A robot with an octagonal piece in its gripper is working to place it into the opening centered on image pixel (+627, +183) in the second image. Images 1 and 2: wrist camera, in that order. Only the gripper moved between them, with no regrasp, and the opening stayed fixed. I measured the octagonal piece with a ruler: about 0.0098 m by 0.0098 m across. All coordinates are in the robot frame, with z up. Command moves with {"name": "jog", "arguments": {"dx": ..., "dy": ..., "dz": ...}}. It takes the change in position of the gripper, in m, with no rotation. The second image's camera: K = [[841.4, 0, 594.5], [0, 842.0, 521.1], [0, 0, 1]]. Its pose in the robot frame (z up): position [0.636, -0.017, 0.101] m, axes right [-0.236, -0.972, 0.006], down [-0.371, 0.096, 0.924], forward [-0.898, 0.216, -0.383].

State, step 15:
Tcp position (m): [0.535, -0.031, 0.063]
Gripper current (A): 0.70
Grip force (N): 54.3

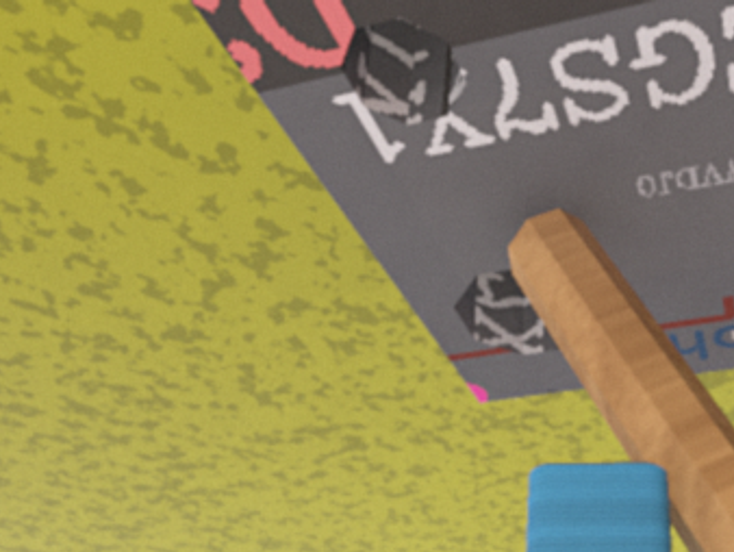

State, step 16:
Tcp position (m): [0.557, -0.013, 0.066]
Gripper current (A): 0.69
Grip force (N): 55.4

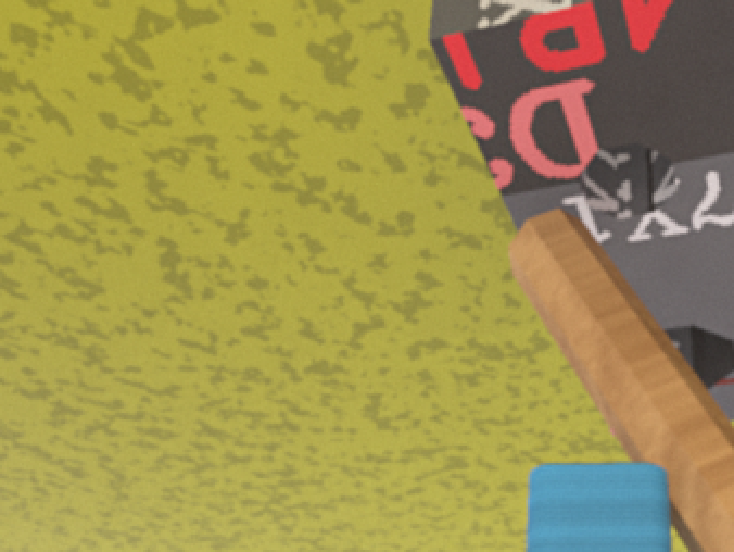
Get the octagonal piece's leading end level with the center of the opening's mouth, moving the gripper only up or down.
{"name": "jog", "arguments": {"dx": 0.000, "dy": 0.000, "dz": -0.006}}

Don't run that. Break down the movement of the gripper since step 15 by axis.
[0.022, 0.018, 0.003]

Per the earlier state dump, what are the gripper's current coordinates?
[0.557, -0.013, 0.066]

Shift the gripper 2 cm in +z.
{"name": "jog", "arguments": {"dx": 0.000, "dy": 0.000, "dz": 0.020}}
